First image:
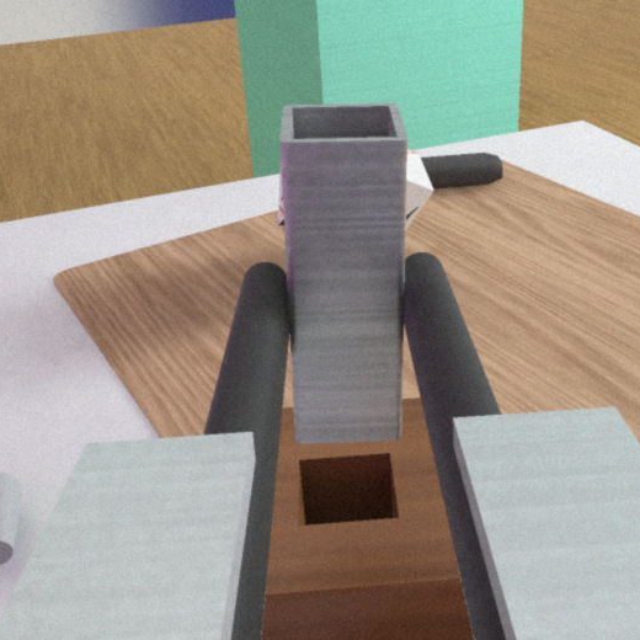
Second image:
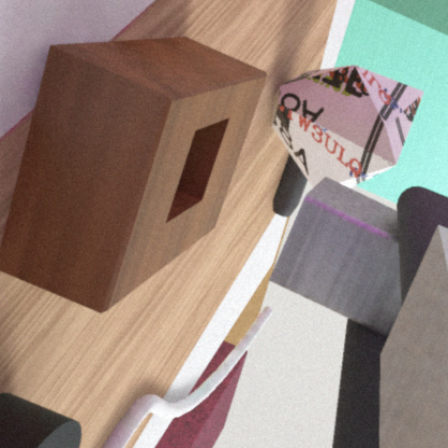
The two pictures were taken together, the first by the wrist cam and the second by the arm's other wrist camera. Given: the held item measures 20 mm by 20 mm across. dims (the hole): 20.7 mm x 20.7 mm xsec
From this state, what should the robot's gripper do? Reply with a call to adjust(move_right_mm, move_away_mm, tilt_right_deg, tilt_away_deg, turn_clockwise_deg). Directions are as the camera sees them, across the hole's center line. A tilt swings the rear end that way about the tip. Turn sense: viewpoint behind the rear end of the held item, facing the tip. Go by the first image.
adjust(-1.1, 5.9, -2, 0, -1)
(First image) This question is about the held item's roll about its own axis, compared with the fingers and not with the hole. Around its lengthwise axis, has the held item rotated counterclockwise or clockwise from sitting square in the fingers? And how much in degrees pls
0 degrees
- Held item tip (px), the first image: (346, 409)
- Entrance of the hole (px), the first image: (346, 487)
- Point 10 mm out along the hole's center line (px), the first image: (344, 451)
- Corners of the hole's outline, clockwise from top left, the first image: (298, 459), (390, 452), (399, 517), (298, 526)
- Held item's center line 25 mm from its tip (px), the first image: (345, 299)
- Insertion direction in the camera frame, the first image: [0.04, 0.89, 0.46]
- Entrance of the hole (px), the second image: (199, 168)
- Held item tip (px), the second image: (298, 226)
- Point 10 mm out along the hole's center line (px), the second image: (242, 187)
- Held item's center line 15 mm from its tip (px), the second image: (363, 257)
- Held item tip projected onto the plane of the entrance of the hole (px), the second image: (186, 178)
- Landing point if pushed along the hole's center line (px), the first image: (353, 506)
